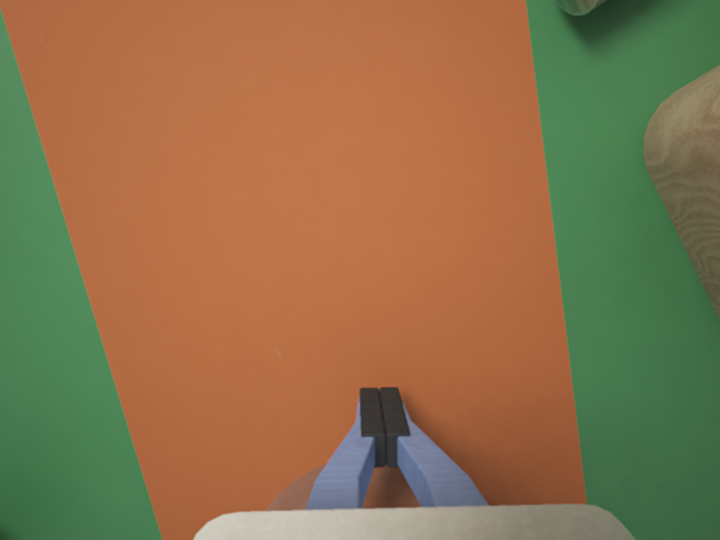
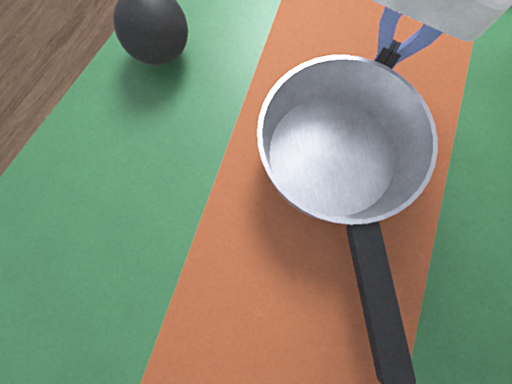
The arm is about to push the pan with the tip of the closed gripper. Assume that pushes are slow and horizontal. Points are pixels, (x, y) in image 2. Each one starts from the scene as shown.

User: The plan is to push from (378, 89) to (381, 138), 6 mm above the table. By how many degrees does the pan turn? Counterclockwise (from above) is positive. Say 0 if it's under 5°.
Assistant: -15

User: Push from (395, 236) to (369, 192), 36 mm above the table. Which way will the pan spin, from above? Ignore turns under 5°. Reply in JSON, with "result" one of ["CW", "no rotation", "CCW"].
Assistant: {"result": "no rotation"}

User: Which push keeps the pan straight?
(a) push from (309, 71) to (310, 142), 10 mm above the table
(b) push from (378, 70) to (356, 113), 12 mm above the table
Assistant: (b)

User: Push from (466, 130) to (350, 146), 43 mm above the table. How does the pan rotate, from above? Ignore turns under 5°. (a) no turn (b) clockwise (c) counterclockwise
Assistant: a
